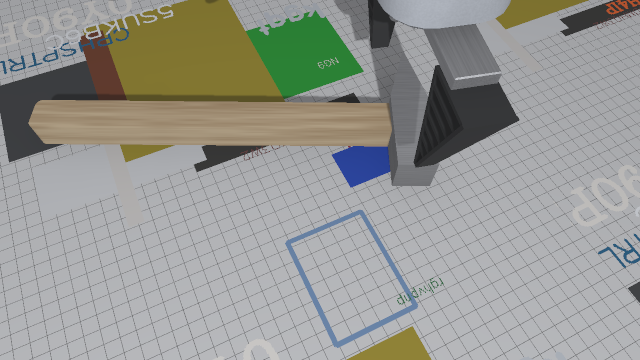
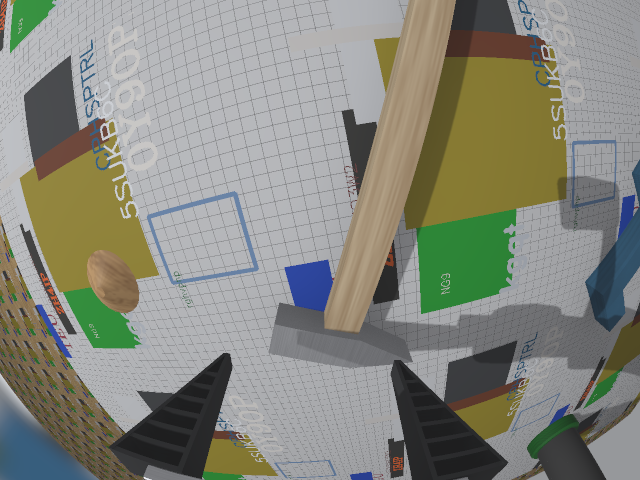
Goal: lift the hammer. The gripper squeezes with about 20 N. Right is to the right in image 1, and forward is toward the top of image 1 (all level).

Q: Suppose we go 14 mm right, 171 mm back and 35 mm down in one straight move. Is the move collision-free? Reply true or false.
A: true
